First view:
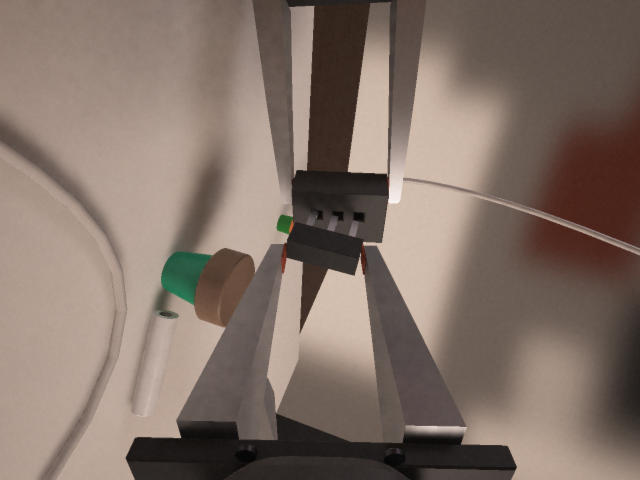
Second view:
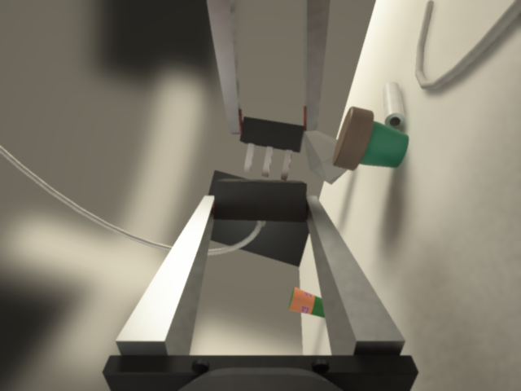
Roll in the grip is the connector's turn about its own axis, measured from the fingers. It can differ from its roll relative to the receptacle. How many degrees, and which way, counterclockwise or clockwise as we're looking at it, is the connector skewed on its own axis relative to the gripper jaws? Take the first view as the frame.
7 degrees clockwise
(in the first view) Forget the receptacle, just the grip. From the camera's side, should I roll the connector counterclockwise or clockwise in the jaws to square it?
counterclockwise
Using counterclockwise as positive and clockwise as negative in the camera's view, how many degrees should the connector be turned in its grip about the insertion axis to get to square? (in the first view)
+7°
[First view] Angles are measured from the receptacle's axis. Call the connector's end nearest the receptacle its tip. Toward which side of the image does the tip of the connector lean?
Right
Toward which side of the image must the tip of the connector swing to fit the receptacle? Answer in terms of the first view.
Left
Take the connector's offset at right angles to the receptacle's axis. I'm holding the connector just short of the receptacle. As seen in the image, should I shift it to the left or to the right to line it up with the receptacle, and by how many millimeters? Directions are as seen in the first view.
To the right, 1.7 mm
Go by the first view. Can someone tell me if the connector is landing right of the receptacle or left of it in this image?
It's landing left of it.
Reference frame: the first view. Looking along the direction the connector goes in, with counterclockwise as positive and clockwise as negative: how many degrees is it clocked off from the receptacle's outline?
-7°
